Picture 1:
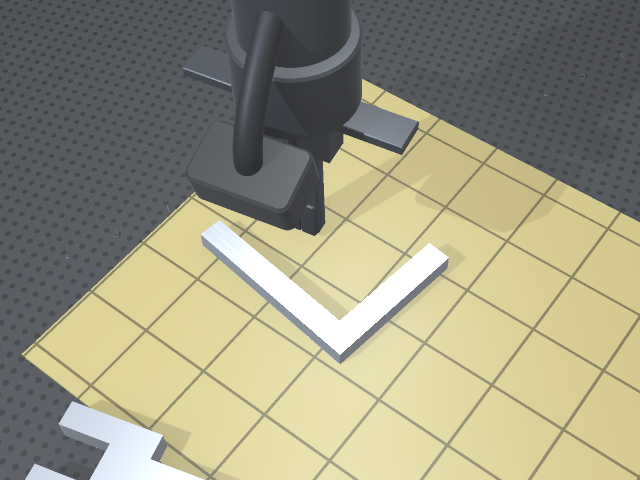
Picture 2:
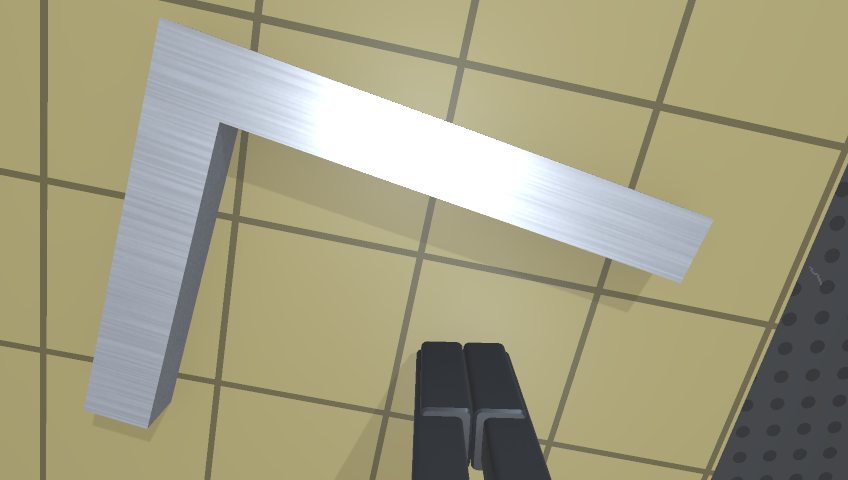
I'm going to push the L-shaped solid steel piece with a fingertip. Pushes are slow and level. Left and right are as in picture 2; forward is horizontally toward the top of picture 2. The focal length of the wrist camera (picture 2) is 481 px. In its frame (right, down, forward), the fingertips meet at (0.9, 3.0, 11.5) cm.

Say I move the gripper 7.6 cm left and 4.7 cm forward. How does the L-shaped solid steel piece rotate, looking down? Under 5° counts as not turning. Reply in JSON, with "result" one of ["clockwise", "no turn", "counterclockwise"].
{"result": "clockwise"}
